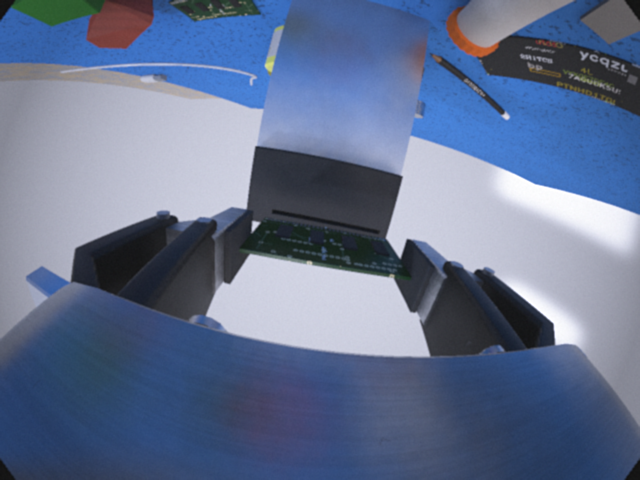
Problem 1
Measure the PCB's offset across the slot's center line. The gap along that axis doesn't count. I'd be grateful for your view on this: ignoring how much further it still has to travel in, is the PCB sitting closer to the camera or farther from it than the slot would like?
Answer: closer

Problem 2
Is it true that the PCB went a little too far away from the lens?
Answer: No
